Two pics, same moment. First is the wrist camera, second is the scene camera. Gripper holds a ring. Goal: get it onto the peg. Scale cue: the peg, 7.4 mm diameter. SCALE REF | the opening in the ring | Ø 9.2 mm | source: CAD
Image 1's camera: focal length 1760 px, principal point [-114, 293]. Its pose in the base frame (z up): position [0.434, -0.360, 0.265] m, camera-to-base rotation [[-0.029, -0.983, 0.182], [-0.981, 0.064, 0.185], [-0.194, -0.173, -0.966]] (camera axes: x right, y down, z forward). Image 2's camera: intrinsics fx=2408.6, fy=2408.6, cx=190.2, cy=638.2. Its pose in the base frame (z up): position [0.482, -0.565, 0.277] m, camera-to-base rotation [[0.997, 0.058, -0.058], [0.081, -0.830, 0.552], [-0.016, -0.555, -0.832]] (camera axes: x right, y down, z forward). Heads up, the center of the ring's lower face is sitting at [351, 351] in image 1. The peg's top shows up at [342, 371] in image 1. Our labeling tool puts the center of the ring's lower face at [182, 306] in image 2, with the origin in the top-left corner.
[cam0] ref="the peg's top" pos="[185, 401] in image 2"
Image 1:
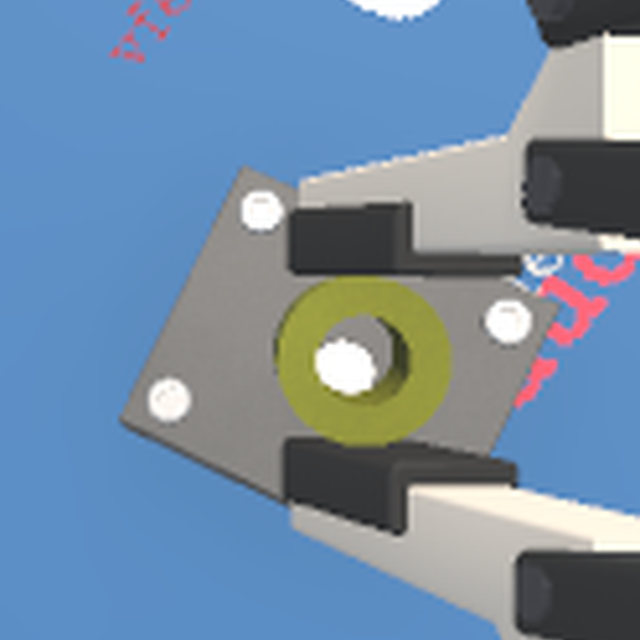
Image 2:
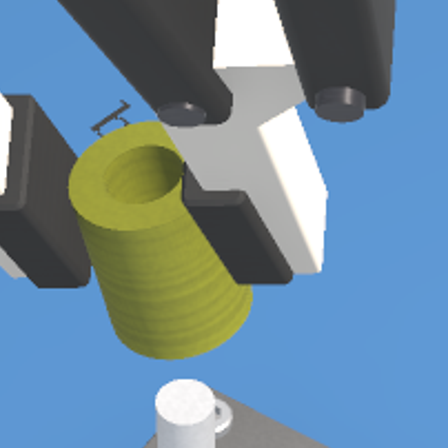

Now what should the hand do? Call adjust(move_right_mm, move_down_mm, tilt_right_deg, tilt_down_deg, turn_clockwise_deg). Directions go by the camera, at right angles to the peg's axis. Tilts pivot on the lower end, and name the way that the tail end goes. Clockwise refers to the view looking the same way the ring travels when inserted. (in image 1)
adjust(0.0, 0.0, 1, -11, 0)
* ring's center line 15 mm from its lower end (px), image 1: [359, 357]
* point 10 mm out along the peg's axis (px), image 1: [347, 360]
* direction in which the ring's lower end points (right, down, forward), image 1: [0.20, -0.01, 0.98]
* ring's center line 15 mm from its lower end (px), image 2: [155, 217]
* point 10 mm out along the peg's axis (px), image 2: [183, 349]
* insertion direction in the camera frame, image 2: [0.02, 0.55, 0.83]
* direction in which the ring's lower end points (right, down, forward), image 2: [0.20, 0.57, 0.80]
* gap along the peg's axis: 17.7 mm
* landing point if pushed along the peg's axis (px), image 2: [184, 401]
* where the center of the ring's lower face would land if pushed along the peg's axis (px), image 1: [342, 372]
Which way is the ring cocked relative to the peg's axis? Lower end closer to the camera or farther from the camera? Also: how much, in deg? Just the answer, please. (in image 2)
2 degrees closer
